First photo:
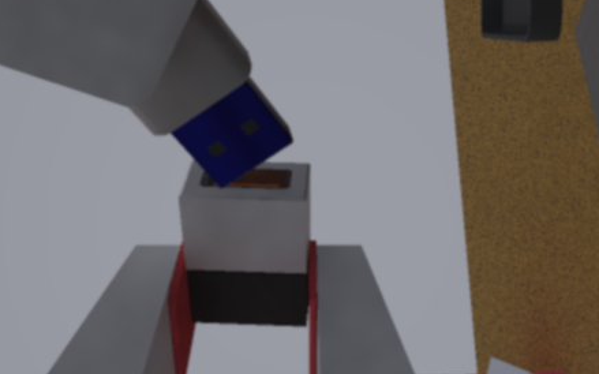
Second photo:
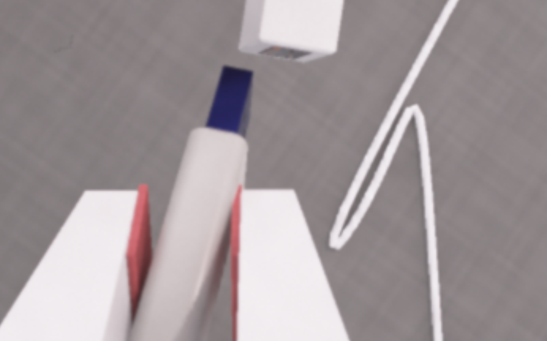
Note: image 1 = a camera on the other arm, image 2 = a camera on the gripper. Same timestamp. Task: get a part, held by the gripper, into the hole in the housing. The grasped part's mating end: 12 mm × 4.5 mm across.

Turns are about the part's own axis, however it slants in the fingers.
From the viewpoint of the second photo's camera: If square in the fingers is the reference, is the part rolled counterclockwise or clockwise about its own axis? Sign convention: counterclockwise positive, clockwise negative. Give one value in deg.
-3
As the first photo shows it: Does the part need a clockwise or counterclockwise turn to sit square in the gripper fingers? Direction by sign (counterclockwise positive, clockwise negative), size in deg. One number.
3
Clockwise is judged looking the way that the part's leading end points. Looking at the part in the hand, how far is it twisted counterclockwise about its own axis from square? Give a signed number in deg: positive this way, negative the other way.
-3
